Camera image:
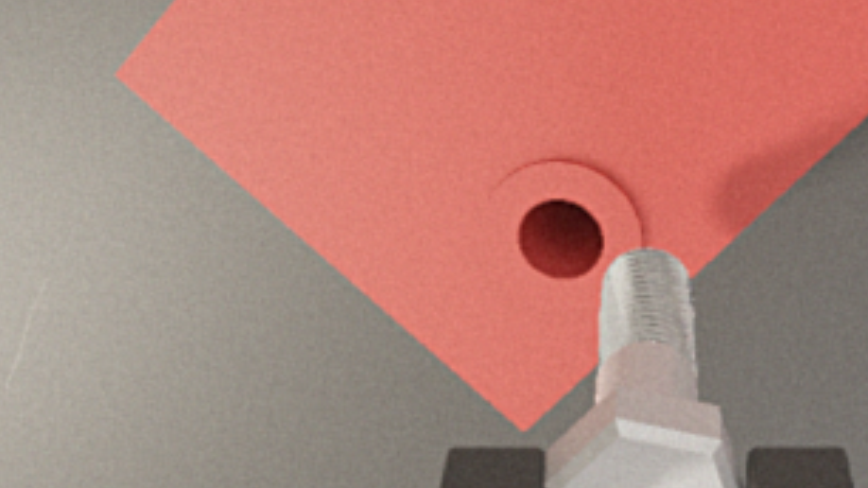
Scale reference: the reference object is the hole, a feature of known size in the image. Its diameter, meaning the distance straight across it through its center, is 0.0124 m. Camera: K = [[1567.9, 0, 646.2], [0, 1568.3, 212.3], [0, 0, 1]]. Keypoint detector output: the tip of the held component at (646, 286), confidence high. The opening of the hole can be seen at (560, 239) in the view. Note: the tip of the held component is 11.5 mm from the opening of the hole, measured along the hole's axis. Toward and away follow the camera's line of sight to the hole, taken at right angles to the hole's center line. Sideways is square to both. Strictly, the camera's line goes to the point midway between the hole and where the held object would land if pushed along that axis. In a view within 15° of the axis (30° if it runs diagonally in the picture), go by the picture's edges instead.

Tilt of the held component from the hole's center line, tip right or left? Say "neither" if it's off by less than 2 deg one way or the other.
left
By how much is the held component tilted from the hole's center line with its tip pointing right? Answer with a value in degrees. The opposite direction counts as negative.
-8
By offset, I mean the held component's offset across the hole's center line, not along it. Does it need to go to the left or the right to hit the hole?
left
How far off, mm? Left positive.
-13.2 mm
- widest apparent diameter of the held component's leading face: 87 px
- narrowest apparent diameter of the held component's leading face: 78 px
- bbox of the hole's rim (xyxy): [517, 198, 604, 279]
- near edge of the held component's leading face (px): (662, 249)
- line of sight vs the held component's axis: 26 deg
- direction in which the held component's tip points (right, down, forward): [0.00, -0.39, 0.92]
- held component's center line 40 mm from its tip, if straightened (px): (595, 439)
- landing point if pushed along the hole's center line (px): (658, 251)
